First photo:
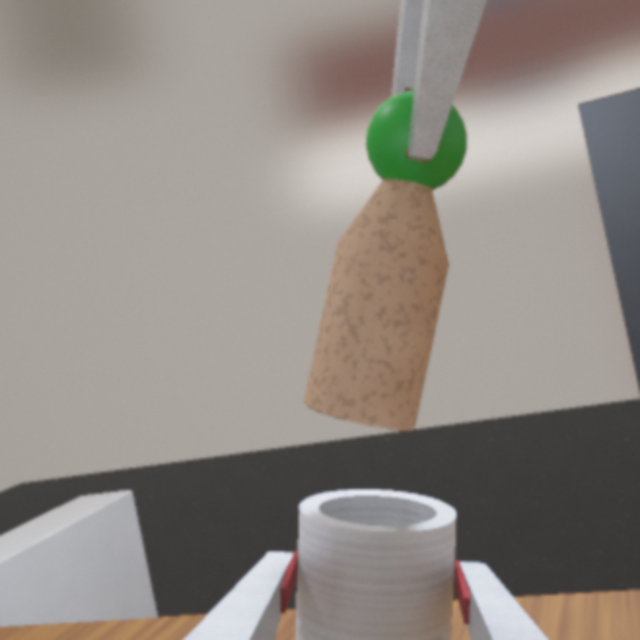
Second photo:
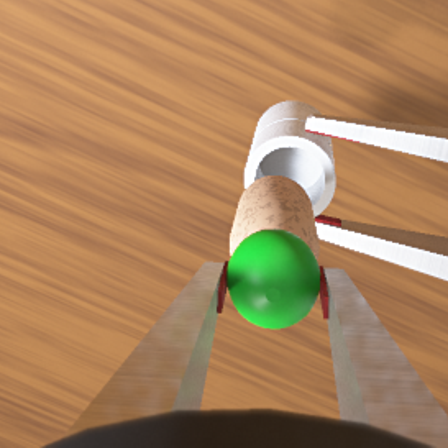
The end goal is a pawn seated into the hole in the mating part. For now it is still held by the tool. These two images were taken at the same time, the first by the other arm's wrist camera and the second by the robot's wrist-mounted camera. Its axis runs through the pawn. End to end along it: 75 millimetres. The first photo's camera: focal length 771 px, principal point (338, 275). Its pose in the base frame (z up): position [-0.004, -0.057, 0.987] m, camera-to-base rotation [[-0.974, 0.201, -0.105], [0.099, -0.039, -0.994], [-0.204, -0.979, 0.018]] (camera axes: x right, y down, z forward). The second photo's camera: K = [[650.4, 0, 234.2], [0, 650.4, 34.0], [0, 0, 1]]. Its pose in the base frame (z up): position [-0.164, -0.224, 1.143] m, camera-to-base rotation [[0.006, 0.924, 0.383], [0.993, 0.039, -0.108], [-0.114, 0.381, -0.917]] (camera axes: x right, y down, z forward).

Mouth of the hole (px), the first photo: (377, 509)
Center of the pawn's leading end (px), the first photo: (359, 415)
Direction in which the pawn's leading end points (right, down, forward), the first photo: [-0.21, 0.98, -0.02]
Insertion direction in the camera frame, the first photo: [-0.03, 1.00, -0.04]
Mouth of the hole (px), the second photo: (289, 180)
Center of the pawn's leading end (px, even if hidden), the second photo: (275, 212)
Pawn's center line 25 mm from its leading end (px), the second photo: (274, 233)
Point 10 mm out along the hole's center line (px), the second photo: (288, 190)
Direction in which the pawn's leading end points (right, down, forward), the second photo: [0.07, 0.02, 1.00]
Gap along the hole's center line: 20.0 mm
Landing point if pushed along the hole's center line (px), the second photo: (277, 190)
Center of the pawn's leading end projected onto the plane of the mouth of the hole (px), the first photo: (356, 504)

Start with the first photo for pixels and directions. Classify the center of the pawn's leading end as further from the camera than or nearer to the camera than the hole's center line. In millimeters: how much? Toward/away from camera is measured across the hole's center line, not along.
3.6 mm further

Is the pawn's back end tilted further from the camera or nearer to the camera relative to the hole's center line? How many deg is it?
1 degree nearer

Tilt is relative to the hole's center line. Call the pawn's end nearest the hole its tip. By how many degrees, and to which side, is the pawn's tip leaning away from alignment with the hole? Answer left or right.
10 degrees, left

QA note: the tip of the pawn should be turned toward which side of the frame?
Right
